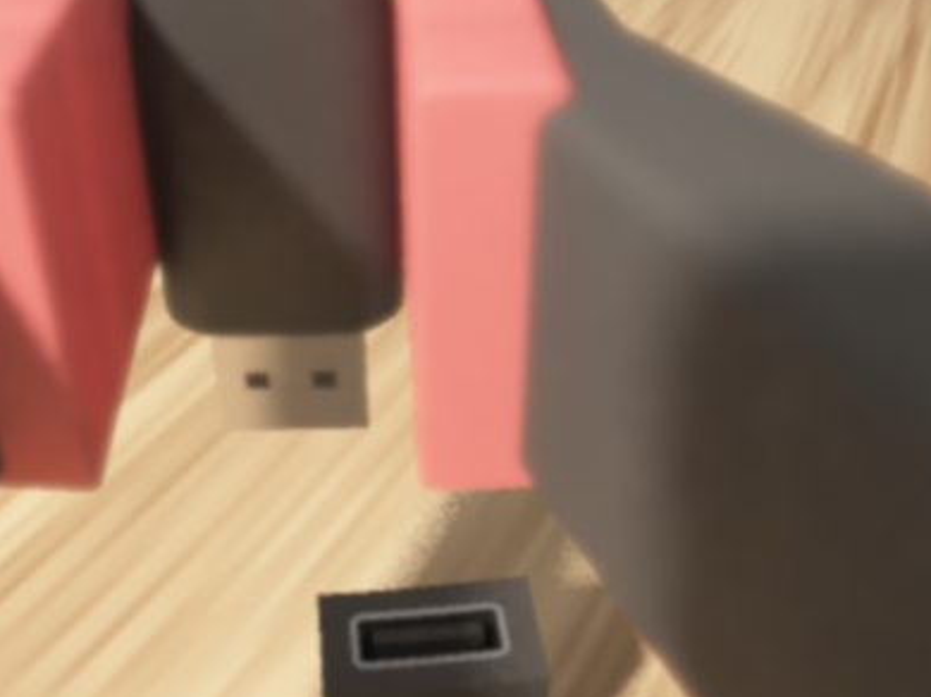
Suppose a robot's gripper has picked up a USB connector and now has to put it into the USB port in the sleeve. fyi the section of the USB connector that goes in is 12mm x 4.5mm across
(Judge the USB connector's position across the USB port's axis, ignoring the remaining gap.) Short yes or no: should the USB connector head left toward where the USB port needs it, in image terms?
No
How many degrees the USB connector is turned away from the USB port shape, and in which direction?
3.4° clockwise
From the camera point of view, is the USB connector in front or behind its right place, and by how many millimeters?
Behind, 9.5 mm
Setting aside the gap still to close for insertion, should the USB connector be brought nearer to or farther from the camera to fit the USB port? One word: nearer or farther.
nearer
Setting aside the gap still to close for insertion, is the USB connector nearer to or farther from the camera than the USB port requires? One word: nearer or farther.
farther
